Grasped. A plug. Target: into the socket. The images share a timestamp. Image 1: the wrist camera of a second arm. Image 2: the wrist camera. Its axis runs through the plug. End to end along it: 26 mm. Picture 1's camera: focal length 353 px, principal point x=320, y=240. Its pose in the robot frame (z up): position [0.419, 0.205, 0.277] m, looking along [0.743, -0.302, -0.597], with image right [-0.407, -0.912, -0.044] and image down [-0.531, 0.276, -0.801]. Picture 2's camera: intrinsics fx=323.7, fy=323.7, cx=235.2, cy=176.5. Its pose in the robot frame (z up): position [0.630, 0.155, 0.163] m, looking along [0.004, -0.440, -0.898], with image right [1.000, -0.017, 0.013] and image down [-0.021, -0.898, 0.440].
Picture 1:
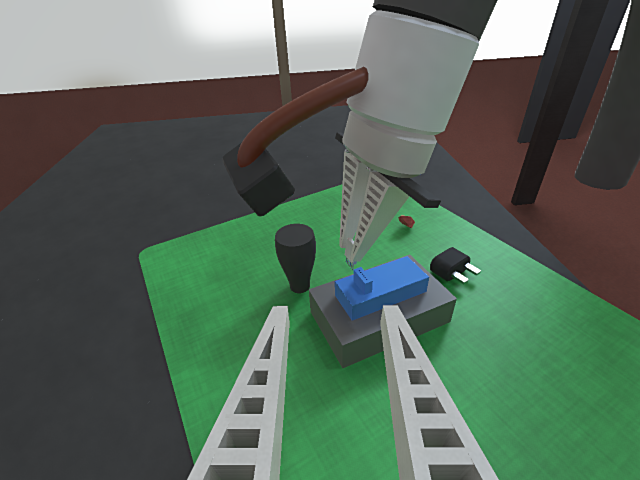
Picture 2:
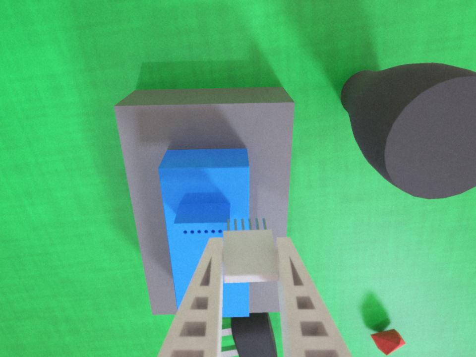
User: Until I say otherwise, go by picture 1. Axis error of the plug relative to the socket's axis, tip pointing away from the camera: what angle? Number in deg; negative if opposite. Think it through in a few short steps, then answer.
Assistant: Tip at x=349, y=265
20 mm back along its center line: x=352, y=247
If it were straight, that would be at x=349, y=248
The difference has a component of 1.3 px away from the camera
At about 0.7 px/mm, that's 1.3 / 0.7 = 1.9 mm
Its back end leans asin(1.9 / 20) = 5° that way, so its tip points toward the camera
Answer: -5

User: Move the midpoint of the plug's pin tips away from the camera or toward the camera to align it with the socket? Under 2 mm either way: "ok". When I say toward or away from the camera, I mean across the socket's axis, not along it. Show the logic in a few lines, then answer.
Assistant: Picture 1: tip at x=349, y=265, socket at x=363, y=275
Picture 2: tip at x=245, y=219, socket at x=202, y=231
Let g be the gap along the axis, d the offset away from picture 1's camera, and s the offset to the right in picture 1
s ≈ -12.4 mm
In picture 1 it looks 7.6 mm out along the axis: 0.74 g + 0.67 d + 0.02 s = 7.6
In picture 2 it looks 14.7 mm across the axis (right is positive): 0.94 d - 0.34 s = 14.7
Solving: g = 0.5 mm, d = 11.2 mm
Answer: toward

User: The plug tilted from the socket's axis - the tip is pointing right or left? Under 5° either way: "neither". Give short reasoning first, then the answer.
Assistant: Tip at x=349, y=265
20 mm back along its center line: x=352, y=247
If it were straight, that would be at x=349, y=248
The difference has a component of 2.8 px right
At about 1.15 px/mm, that's 2.8 / 1.15 = 2.4 mm
Its back end leans asin(2.4 / 20) = 7° that way, so its tip points left
Answer: left
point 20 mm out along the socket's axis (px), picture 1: x=363, y=257
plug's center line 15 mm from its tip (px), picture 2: x=249, y=251
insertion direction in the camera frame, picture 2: [-0.01, -0.44, 0.90]
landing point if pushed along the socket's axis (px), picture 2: x=245, y=218
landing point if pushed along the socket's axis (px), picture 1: x=349, y=266
